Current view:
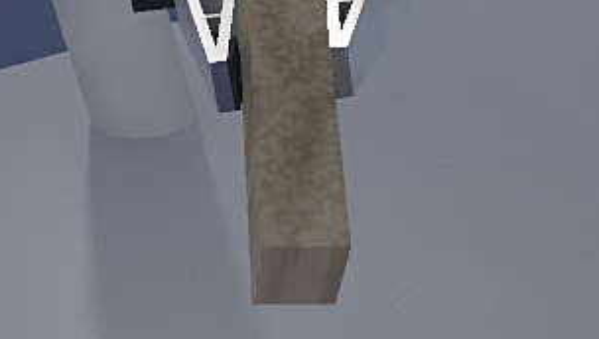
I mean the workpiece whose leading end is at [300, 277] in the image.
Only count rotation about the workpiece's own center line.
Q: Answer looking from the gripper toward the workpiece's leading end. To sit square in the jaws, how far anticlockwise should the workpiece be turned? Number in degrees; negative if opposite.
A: -13.5

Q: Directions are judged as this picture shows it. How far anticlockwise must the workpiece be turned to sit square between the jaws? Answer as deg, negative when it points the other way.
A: 13.5
